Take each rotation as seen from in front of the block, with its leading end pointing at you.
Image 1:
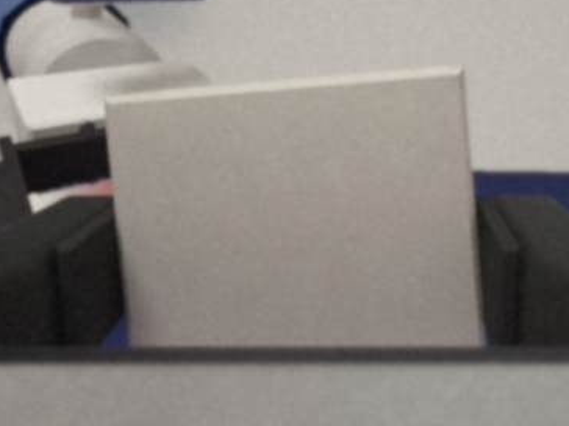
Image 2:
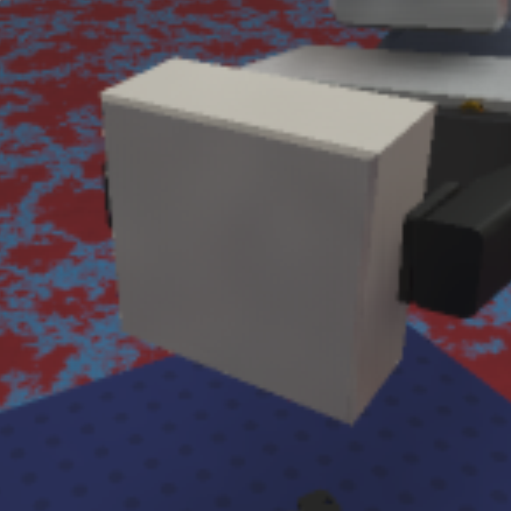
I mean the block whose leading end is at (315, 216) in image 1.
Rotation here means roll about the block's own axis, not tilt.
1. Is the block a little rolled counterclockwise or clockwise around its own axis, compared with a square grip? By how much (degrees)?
5° clockwise

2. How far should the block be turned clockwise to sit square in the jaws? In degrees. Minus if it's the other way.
-5
